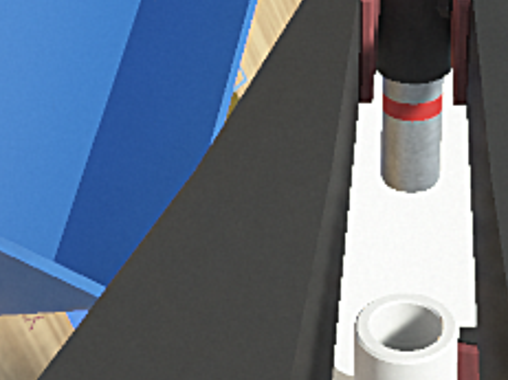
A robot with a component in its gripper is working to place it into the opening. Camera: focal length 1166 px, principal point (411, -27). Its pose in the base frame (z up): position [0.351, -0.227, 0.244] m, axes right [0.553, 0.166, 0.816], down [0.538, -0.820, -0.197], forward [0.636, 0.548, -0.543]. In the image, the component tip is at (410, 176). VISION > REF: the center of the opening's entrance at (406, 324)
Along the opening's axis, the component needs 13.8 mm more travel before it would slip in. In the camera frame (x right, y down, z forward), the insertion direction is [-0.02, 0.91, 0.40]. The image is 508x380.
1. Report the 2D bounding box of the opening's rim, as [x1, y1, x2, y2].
[370, 301, 441, 349]

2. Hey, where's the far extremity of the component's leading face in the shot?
(410, 161)

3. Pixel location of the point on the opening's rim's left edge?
(370, 323)

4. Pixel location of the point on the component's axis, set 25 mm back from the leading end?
(414, 12)

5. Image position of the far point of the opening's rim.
(406, 301)

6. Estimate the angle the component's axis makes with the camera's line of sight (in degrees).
56°

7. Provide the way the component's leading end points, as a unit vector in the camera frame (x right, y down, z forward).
[-0.02, 0.91, 0.40]

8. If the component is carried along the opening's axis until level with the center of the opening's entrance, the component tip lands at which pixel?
(408, 258)

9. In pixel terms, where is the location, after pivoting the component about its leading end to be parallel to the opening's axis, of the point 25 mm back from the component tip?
(414, 12)

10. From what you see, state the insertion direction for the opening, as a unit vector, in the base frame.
[0.74, -0.53, -0.42]

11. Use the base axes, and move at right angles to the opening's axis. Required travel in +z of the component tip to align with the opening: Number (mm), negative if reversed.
+5.6

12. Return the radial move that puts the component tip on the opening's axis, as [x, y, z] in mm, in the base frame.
[-5.2, -11.6, 5.6]

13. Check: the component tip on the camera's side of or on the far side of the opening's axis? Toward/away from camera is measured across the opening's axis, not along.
far side

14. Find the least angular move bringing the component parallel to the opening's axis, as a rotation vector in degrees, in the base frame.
[0, 0, 0]
